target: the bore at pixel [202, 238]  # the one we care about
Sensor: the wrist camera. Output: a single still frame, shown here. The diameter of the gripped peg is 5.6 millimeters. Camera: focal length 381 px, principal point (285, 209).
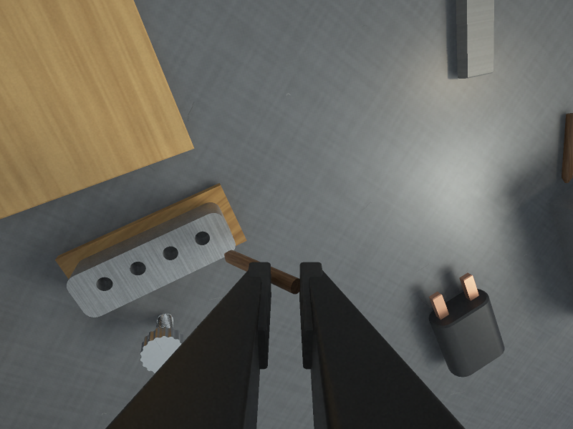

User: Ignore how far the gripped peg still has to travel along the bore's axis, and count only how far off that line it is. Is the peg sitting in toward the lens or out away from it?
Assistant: out
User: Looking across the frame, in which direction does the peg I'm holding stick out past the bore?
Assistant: To the right.
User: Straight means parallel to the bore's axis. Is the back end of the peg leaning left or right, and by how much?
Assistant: Right, 28°
